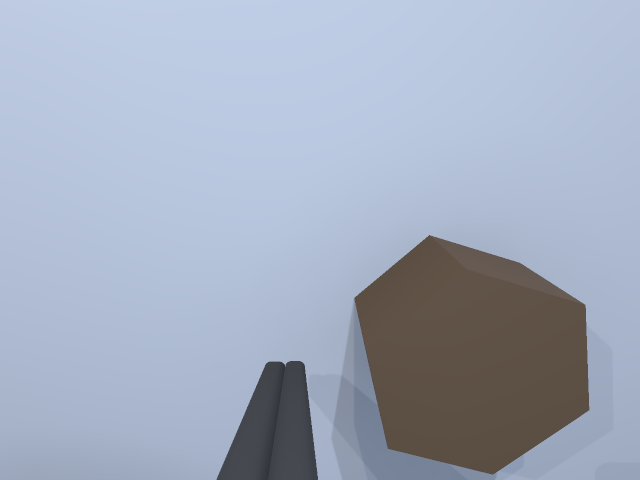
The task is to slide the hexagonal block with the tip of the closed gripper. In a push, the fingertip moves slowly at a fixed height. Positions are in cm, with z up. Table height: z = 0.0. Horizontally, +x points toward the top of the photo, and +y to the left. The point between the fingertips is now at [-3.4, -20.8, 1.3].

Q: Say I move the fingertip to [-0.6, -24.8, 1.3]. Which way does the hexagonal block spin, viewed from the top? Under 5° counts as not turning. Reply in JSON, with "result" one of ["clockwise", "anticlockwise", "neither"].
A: {"result": "clockwise"}

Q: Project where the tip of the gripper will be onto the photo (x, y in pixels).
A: [422, 287]

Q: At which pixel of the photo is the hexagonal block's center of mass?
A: [459, 348]

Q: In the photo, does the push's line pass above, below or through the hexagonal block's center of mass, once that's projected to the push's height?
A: Above it
